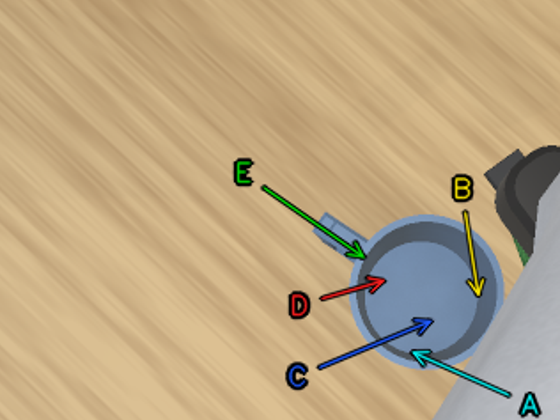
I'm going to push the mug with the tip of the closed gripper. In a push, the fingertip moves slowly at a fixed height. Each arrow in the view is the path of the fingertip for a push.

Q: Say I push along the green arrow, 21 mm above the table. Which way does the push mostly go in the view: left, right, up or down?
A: right

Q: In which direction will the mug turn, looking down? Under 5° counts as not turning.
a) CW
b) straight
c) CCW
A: b
